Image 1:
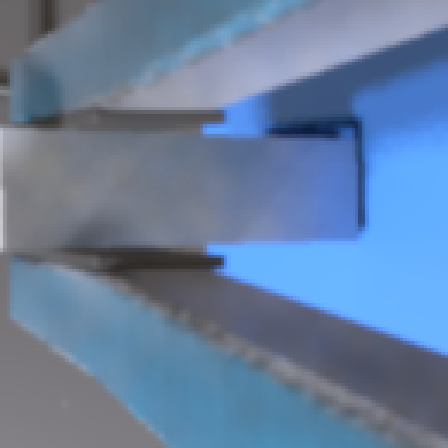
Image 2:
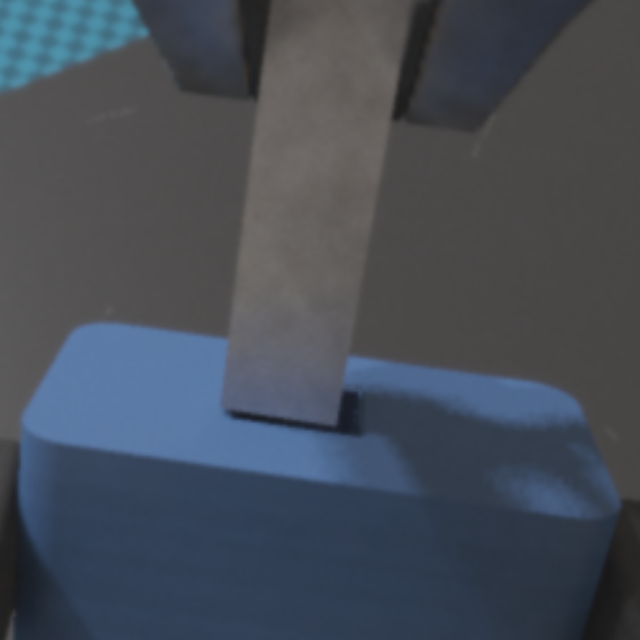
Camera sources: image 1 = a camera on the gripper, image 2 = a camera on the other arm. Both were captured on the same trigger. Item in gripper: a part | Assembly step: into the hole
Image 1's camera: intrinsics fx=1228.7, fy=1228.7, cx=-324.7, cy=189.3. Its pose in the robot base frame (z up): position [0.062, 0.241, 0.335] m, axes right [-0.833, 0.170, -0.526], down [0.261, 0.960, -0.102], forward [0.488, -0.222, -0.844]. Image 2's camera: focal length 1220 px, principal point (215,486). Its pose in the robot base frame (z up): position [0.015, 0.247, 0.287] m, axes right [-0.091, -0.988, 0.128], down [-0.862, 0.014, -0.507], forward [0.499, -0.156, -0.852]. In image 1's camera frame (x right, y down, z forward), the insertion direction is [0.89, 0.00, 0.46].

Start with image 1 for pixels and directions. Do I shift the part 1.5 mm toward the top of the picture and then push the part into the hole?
Yes. It's already straight, so go ahead.
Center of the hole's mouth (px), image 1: (311,174)
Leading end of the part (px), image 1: (311,190)
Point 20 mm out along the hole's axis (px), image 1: (156,172)
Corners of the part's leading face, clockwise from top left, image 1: (267,144), (357,139), (358,240), (267,238)
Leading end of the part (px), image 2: (281,393)
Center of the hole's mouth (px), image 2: (300,401)
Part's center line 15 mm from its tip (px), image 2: (310,207)
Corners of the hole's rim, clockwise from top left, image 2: (245,371), (359,387), (360,435), (236,417)
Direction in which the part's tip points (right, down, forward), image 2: [-0.11, 0.87, 0.47]
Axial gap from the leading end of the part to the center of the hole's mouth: 0.6 mm
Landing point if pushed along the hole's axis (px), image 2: (280,401)
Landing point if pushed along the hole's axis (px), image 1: (315,190)

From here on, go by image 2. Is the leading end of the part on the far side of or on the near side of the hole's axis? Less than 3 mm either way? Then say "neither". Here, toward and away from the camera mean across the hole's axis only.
neither

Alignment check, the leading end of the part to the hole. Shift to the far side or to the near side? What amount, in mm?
0.4 mm to the far side
